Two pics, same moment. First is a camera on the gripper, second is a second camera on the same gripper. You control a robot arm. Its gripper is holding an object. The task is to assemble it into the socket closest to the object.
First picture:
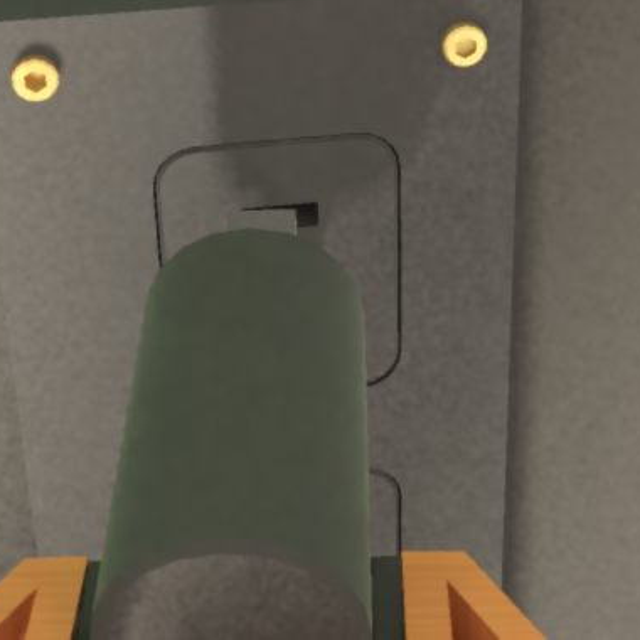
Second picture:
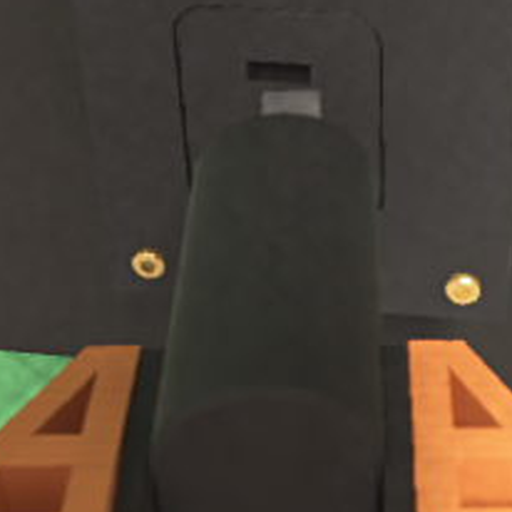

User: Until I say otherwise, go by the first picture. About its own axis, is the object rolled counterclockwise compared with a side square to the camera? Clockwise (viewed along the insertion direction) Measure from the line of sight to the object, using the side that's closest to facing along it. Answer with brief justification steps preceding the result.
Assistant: Across its tip, its midline runs from [232, 271] to [297, 270]
Square to the camera, that would run from [232, 268] to [297, 272]
So it's rolled about 5° counterclockwise
Answer: yes
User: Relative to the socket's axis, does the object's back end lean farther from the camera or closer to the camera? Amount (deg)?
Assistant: 0°
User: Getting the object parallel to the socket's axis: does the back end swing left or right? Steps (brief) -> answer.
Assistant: Tip at [265, 270]
30 mm back along its center line: [251, 473]
If it were straight, that would be at [305, 462]
The difference has a component of 54.7 px left
At about 12.31 px/mm, that's 54.7 / 12.31 = 4.4 mm
Its back end leans asin(4.4 / 30) = 8° that way, so its tip points right
Answer: right
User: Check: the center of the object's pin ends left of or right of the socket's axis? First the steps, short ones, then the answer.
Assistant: Tip at [265, 270], socket at [282, 273]
Gap along the axis ≈ 2.0 mm
Pushed straight in, it lands at [263, 260]
Its miss has a component of 15.9 px left
Scale that way ≈ 10.23 px/mm
Offset = 15.9 / 10.23 = 1.6 mm
Answer: left
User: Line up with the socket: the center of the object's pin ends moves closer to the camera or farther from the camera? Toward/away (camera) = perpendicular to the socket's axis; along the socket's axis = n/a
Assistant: farther
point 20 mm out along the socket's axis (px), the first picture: [308, 391]
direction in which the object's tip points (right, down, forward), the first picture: [-0.01, -0.51, 0.86]
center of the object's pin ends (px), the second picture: [294, 141]
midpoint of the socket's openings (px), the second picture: [281, 118]
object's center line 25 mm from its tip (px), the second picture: [285, 284]
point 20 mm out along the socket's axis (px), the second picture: [245, 229]
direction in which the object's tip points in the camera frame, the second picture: [-0.01, -0.51, 0.86]
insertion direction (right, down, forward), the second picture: [0.14, -0.53, 0.84]
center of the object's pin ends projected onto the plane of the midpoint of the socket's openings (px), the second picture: [297, 131]
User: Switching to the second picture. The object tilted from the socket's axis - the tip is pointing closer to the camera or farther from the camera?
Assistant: farther
